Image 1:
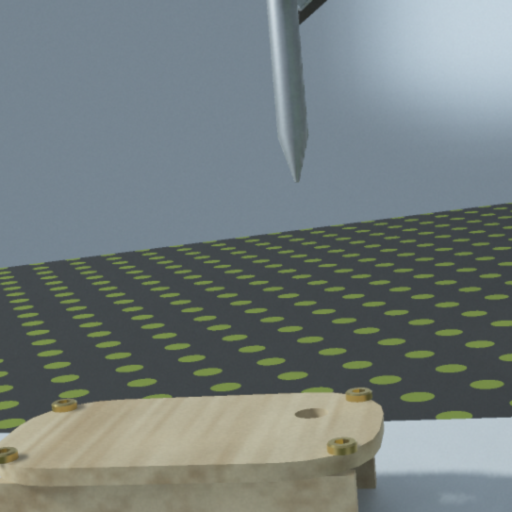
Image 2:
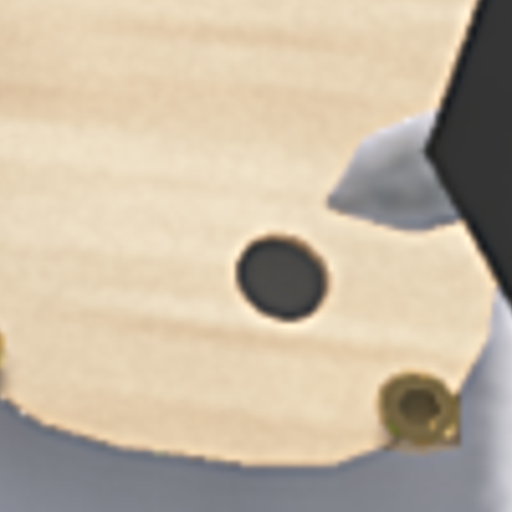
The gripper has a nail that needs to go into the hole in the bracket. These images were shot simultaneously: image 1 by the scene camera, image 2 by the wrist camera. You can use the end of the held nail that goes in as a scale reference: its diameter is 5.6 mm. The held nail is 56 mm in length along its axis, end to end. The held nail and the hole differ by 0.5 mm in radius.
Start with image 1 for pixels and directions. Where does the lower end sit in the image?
(297, 182)
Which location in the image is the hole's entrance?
(311, 413)
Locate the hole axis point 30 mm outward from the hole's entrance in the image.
(298, 257)
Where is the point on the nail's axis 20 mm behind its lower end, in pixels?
(287, 73)
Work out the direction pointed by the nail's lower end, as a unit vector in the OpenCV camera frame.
[0.08, 0.99, -0.08]
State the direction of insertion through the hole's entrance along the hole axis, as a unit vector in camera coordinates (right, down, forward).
[0.09, 0.97, 0.23]
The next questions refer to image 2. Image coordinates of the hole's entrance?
(282, 277)
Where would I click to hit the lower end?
(331, 204)
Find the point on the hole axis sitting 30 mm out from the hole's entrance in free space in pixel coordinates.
(338, 222)
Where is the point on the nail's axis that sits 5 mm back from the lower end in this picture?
(374, 190)
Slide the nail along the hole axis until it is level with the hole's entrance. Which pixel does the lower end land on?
(251, 288)
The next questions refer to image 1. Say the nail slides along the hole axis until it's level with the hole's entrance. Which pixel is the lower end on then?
(316, 416)
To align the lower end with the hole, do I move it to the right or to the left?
Left
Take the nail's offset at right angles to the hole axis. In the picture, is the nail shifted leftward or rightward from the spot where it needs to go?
It's shifted rightward.
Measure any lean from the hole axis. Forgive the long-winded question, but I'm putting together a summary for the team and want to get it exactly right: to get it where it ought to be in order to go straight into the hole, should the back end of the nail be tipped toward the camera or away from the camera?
Toward
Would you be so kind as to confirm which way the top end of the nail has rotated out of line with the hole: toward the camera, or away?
Away
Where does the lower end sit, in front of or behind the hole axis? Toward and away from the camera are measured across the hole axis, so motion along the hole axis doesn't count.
In front
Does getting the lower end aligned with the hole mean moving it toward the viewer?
No
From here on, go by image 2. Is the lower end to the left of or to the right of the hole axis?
Left
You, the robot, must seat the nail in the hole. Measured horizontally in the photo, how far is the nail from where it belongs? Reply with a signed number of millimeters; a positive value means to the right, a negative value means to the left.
-2.3 mm
